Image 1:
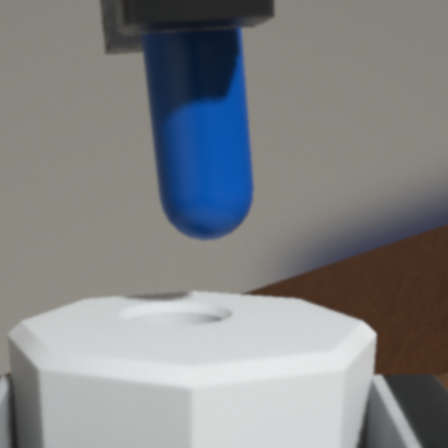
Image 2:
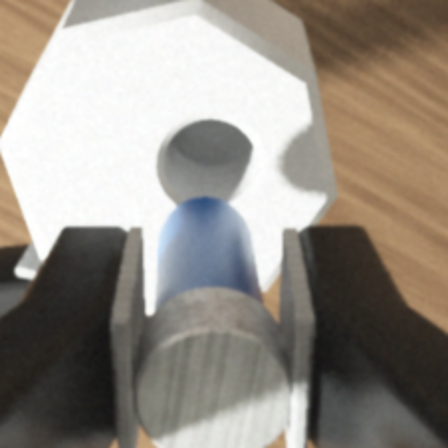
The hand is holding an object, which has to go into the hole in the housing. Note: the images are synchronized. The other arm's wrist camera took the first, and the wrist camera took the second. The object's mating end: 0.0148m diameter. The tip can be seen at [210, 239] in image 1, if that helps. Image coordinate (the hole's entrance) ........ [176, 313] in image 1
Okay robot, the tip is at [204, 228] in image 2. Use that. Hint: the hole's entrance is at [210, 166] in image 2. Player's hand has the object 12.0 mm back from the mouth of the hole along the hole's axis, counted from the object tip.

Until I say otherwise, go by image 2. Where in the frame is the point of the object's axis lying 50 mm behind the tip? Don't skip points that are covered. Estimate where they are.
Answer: [212, 379]

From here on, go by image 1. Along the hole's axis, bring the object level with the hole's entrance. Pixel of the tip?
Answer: [210, 313]

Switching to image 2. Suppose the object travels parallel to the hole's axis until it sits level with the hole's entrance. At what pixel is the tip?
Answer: [204, 196]

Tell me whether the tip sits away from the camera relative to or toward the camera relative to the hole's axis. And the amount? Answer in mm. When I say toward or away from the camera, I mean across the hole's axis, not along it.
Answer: away, 6 mm

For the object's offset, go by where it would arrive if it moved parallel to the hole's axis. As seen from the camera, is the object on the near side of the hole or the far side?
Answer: far

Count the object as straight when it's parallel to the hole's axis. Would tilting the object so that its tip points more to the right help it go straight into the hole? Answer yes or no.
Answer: yes

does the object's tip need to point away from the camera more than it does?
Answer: no

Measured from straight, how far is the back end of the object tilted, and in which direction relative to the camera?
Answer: 6°, toward the camera

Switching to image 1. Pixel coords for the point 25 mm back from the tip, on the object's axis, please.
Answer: [194, 68]

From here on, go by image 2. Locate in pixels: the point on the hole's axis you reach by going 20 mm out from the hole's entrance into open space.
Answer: [210, 219]
